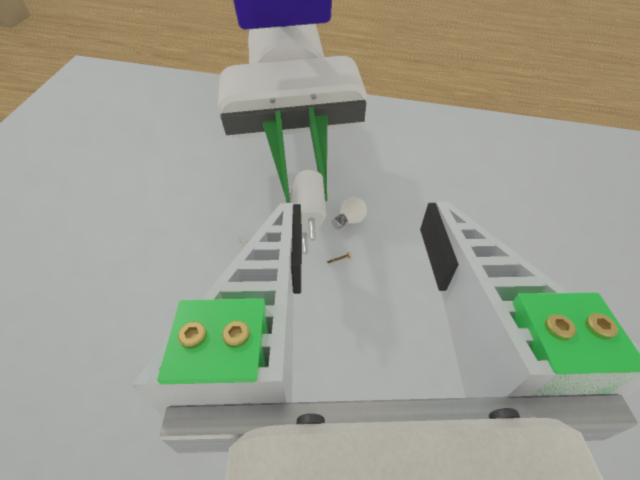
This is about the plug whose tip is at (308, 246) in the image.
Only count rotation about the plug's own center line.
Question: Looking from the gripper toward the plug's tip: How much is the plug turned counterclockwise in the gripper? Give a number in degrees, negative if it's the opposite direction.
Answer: 17
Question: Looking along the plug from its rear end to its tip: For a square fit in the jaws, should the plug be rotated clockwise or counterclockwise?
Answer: clockwise
